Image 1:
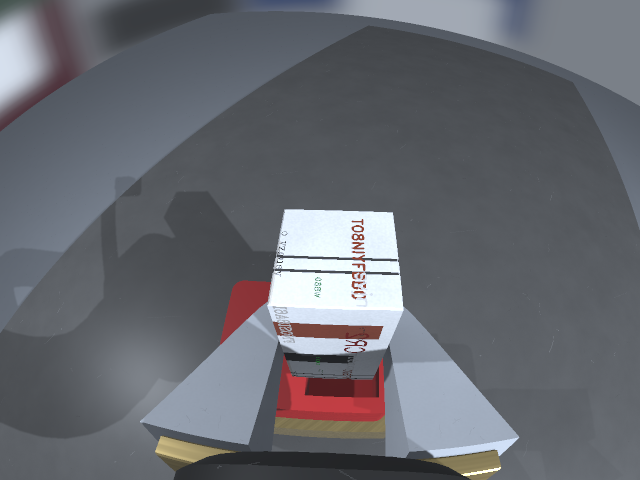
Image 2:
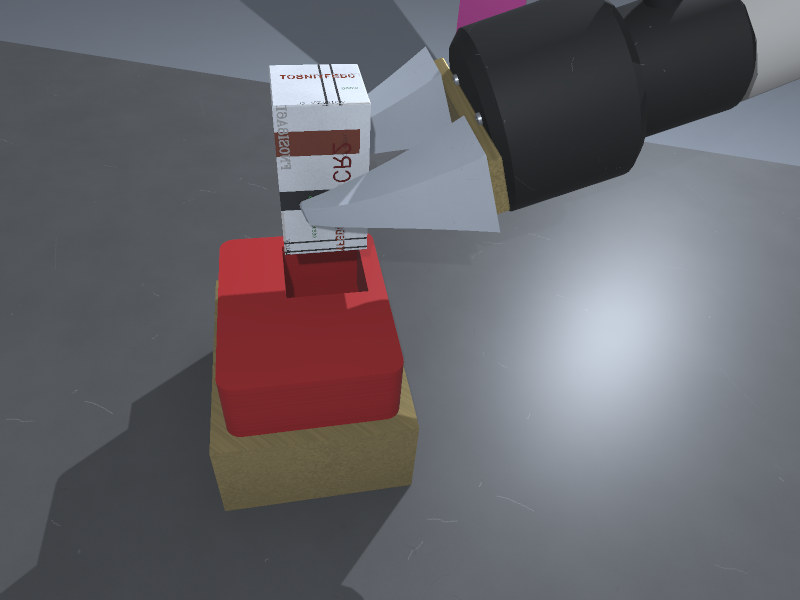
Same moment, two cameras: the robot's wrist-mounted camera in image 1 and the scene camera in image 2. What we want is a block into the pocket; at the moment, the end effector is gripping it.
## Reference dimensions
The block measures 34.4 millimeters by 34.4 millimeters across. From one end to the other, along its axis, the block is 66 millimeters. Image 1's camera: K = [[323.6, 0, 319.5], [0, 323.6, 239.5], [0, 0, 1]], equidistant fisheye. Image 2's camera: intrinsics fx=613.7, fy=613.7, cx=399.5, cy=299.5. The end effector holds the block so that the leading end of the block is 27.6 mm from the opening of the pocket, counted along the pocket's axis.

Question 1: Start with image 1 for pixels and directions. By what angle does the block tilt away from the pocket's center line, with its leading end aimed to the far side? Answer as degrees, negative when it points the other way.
0.0
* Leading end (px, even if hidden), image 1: (333, 342)
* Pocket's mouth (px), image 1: (343, 362)
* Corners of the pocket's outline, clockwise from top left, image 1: (309, 329), (377, 331), (379, 397), (304, 395)
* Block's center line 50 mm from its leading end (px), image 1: (336, 283)
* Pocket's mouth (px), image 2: (323, 268)
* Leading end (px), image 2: (322, 228)
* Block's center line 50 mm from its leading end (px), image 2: (318, 123)
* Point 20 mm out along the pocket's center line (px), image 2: (322, 234)
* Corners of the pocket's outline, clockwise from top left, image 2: (281, 246), (357, 241), (368, 291), (286, 298)
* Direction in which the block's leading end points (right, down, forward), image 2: [-0.06, 0.73, 0.68]
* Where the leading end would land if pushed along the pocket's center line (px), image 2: (324, 275)
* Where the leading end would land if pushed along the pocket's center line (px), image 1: (333, 361)
